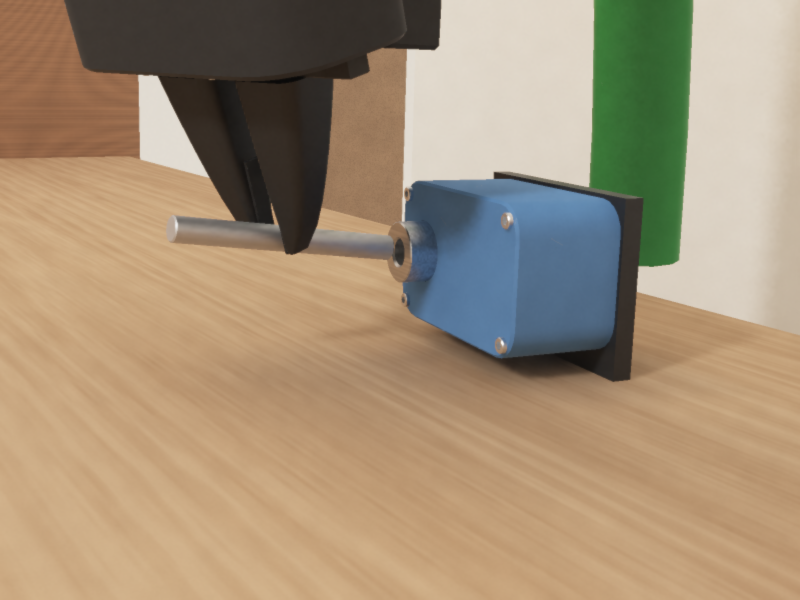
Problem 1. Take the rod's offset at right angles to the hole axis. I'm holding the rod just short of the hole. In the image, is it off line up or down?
up

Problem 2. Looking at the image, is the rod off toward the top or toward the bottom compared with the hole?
It's off toward the top of the image.

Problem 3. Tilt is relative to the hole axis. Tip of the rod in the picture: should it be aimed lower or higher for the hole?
higher

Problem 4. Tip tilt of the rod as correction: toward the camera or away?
As correction, the tip should be tilted 8° toward the camera.
